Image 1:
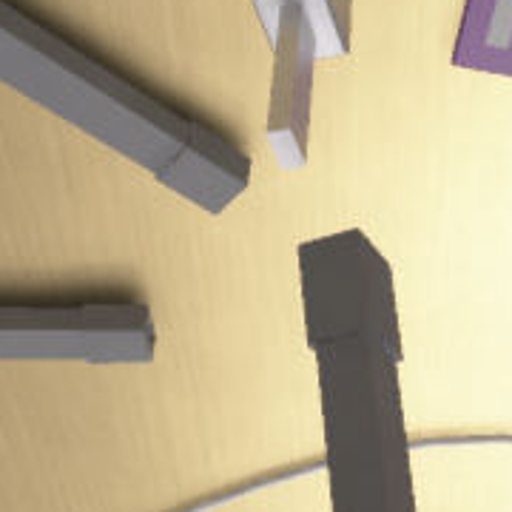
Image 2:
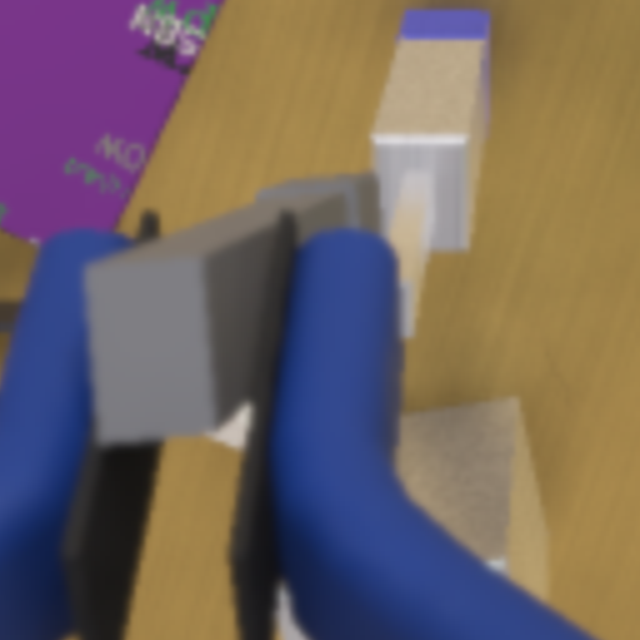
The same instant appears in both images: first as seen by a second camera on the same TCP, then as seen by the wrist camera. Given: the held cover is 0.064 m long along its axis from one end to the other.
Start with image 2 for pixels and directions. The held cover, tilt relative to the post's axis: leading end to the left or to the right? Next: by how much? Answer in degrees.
right, 6 degrees
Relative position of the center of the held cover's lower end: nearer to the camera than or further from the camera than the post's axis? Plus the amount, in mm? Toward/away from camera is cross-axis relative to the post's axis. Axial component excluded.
nearer, 9.3 mm
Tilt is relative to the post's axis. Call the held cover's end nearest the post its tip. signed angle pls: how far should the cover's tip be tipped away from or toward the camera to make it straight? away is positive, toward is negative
-17°
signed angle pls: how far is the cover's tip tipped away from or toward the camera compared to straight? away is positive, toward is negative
+17°
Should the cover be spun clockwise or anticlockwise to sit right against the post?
clockwise
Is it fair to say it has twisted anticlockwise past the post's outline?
Yes
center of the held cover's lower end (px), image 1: [345, 254]
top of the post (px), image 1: [286, 149]
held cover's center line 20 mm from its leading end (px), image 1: [363, 406]
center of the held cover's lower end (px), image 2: [337, 237]
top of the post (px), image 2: [395, 309]
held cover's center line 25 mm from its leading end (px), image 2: [283, 269]
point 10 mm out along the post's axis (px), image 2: [384, 360]
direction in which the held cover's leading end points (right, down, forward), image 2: [0.07, 0.04, 1.00]
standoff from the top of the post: 8.1 mm
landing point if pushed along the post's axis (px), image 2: [348, 200]
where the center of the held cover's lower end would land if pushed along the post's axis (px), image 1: [347, 210]
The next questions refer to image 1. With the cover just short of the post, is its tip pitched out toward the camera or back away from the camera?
Out toward the camera
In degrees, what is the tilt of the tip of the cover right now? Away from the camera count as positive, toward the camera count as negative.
-17°
